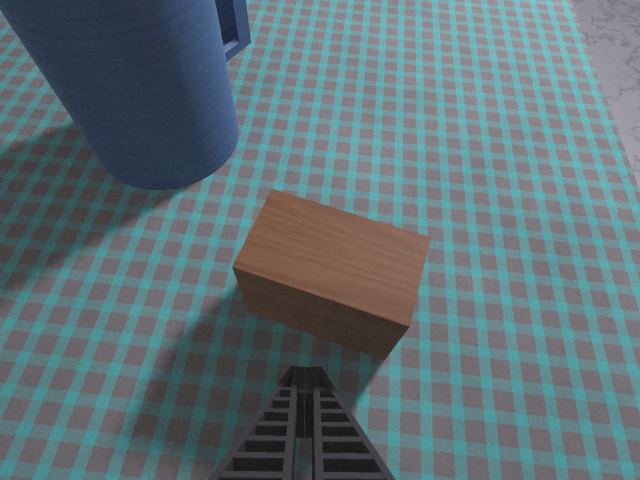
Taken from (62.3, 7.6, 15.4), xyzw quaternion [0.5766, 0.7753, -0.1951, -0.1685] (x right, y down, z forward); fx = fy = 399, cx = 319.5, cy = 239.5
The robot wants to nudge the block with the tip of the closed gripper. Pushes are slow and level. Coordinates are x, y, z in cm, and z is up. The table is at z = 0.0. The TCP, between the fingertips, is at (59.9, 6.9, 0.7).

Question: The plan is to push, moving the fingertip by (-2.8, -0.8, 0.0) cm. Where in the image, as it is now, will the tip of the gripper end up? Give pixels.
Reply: (306, 307)

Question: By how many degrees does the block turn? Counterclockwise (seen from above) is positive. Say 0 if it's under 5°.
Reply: -12
